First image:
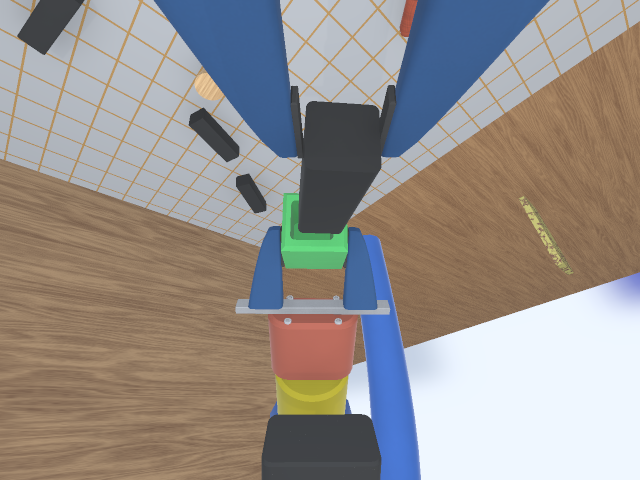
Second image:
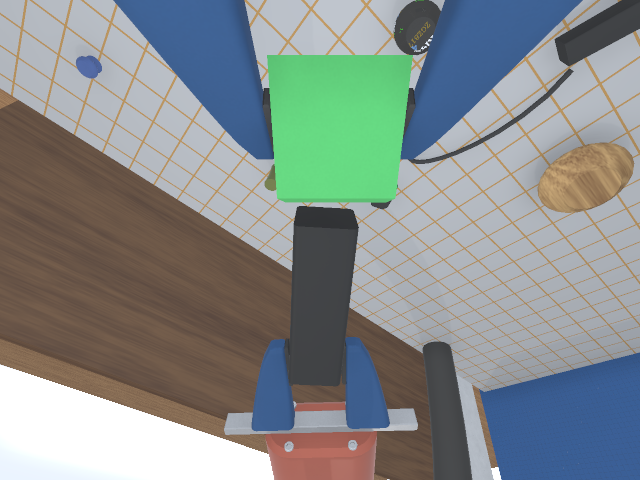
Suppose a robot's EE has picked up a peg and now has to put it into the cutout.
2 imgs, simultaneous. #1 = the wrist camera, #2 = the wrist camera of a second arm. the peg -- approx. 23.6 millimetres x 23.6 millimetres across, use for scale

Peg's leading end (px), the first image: (320, 212)
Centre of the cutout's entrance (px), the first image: (312, 219)
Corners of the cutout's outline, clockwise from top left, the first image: (291, 200), (333, 200), (333, 240), (289, 239)
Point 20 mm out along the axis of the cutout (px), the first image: (312, 204)
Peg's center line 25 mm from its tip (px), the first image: (325, 195)
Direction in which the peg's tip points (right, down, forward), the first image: [-0.09, 0.23, 0.97]
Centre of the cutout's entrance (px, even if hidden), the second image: (338, 185)
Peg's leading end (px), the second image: (325, 216)
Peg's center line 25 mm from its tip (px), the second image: (321, 273)
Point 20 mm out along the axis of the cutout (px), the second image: (336, 233)
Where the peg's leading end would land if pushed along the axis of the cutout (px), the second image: (326, 186)
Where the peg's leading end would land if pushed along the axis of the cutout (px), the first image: (319, 221)
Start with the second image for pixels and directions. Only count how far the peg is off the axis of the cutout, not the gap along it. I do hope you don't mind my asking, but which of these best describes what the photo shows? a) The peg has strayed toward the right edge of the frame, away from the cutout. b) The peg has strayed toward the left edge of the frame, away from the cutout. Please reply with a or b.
b
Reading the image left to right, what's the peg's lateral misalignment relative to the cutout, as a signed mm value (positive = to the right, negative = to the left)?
-4.5 mm
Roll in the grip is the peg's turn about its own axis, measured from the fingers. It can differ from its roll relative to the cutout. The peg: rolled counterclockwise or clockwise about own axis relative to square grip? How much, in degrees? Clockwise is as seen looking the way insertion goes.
0°
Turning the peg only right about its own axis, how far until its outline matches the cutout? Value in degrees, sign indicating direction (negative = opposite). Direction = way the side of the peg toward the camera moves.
0
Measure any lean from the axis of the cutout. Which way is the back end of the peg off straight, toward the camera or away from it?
Toward the camera, by 6°.
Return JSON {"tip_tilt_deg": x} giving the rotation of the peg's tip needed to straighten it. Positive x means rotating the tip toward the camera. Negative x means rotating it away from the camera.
{"tip_tilt_deg": 6}
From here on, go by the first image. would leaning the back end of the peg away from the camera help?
yes
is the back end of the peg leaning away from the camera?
no
